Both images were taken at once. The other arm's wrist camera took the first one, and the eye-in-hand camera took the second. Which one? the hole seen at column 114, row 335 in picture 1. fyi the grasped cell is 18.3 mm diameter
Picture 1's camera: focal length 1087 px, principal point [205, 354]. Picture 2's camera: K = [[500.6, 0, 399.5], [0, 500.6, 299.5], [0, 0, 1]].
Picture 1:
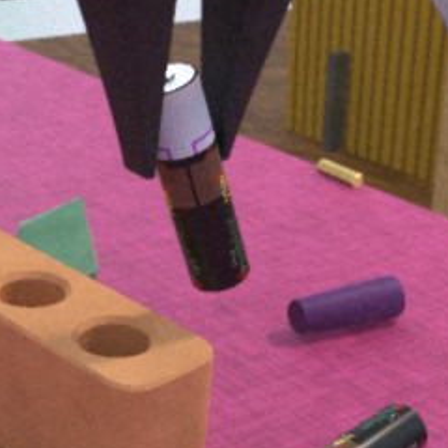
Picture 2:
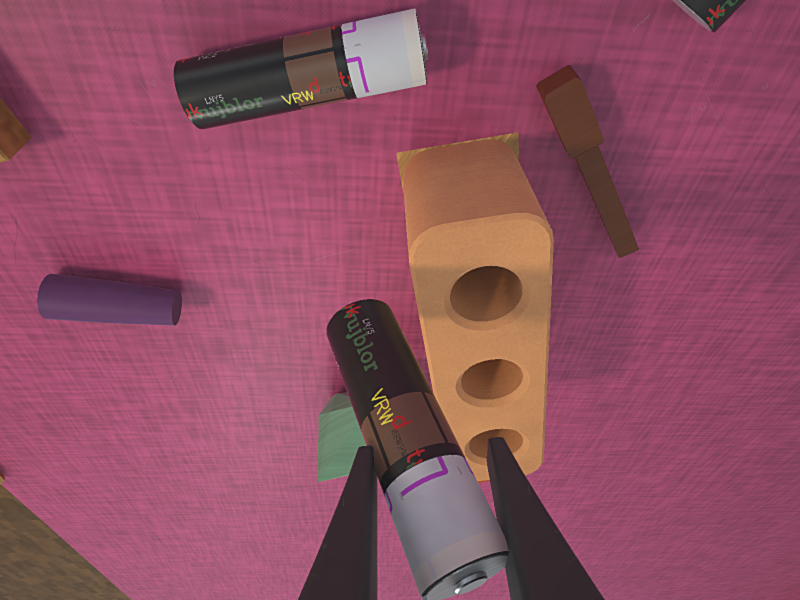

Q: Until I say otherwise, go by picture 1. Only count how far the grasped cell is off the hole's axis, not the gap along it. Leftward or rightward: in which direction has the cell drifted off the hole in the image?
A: Rightward

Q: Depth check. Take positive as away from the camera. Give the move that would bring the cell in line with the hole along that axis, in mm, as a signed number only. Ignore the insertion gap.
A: -19.8

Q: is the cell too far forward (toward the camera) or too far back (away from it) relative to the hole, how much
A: too far back, 19.8 mm

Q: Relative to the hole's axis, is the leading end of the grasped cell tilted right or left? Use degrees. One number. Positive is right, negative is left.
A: 18

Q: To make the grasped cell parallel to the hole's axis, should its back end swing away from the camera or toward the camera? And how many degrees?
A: Away, 8°

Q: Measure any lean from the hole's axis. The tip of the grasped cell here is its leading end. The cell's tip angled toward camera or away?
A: away
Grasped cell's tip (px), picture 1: [220, 275]
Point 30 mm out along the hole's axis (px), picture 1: [118, 242]
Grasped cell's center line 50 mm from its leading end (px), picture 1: [178, 128]
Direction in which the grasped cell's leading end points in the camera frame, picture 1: [0.24, 0.76, 0.60]
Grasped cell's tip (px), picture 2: [359, 323]
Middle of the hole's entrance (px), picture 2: [487, 299]
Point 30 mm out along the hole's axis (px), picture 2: [507, 379]
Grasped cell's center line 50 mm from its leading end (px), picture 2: [435, 500]
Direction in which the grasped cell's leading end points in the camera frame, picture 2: [-0.35, -0.67, 0.65]
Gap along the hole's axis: 1.22 cm
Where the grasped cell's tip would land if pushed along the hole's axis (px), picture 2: [361, 294]
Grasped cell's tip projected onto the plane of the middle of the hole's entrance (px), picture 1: [217, 310]

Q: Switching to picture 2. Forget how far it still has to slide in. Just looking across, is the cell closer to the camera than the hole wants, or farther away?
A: closer
